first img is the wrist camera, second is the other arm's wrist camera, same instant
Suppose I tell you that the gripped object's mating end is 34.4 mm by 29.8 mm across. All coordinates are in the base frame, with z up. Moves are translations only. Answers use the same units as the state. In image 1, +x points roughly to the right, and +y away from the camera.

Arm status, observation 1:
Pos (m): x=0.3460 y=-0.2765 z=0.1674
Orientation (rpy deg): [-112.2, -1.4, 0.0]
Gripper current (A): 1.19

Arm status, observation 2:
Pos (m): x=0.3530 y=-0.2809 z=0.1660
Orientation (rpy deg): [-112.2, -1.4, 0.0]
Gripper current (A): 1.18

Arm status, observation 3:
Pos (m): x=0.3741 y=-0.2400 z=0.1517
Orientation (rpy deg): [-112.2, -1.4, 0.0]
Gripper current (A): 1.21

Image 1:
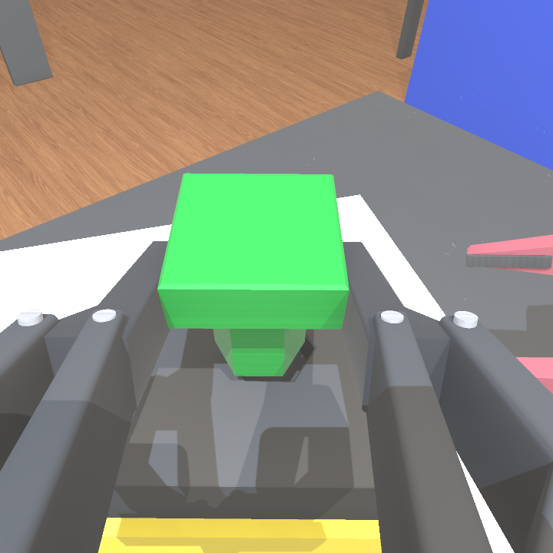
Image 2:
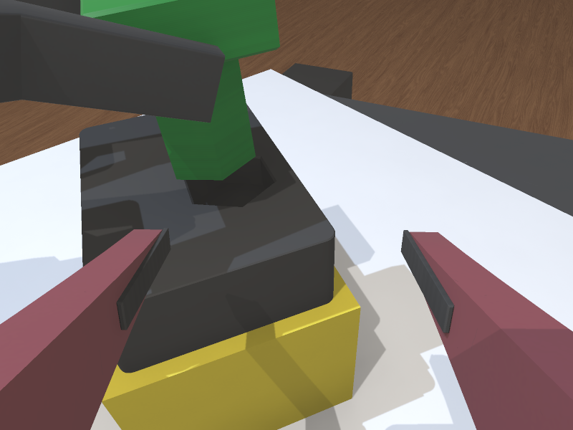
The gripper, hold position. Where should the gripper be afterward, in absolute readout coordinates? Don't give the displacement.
x=0.3741 y=-0.2400 z=0.1517
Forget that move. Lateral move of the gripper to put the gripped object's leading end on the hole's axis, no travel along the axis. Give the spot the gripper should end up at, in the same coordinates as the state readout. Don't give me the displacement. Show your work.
Now at x=0.3741 y=-0.2400 z=0.1517
Move by x=0.0041 y=0.0043 z=0.0000
x: 0.3741 + 0.0041 = 0.3782
y: -0.2400 + 0.0043 = -0.2357
z: 0.1517 + 0.0000 = 0.1517
Final answer: x=0.3782 y=-0.2357 z=0.1517
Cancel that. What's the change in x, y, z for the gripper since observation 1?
x=0.0281 y=0.0365 z=-0.0157
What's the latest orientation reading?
[-112.2, -1.4, 0.0]
